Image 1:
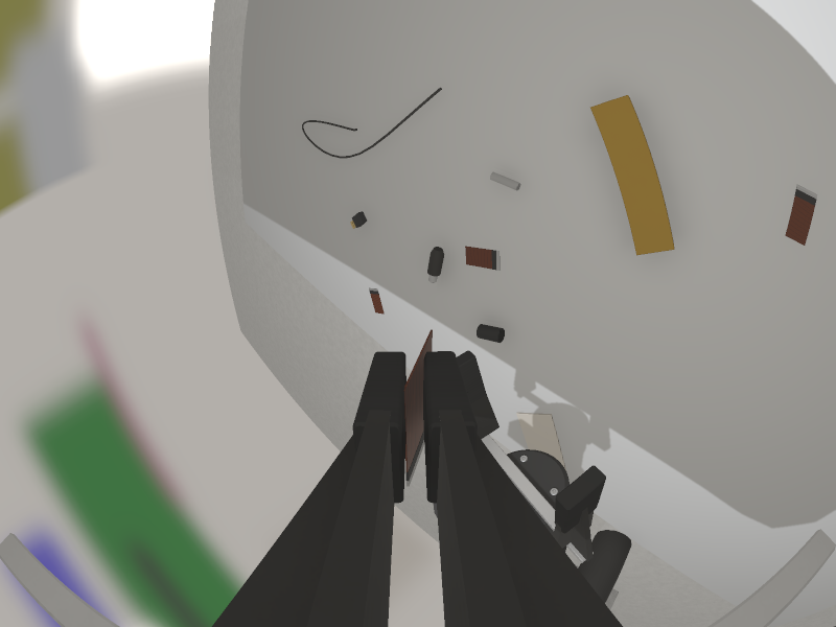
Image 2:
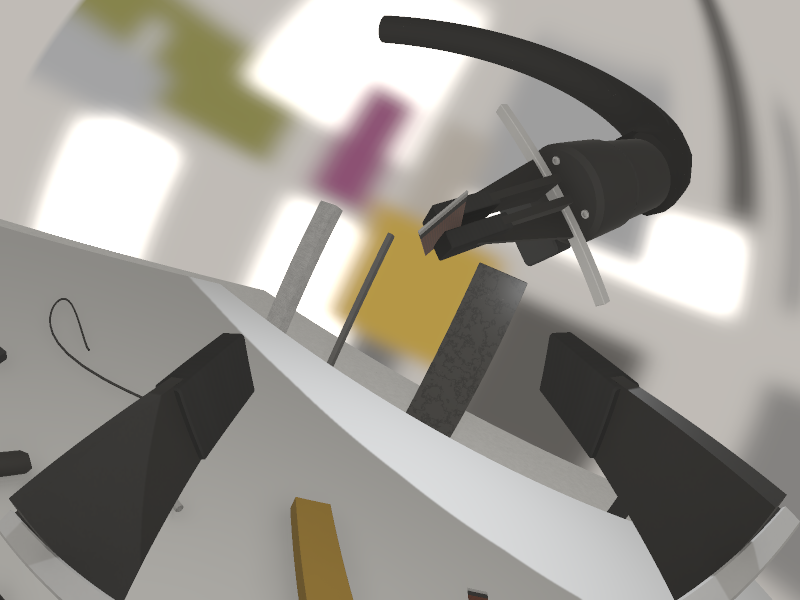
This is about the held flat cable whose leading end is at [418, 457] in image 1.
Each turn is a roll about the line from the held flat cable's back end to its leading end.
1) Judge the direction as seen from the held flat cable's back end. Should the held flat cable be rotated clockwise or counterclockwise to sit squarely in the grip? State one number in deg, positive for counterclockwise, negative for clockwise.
17.4

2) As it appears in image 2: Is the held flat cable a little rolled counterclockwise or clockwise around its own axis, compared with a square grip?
counterclockwise

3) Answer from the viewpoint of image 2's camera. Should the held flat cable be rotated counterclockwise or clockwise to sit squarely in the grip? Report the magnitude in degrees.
clockwise, 17.4 degrees
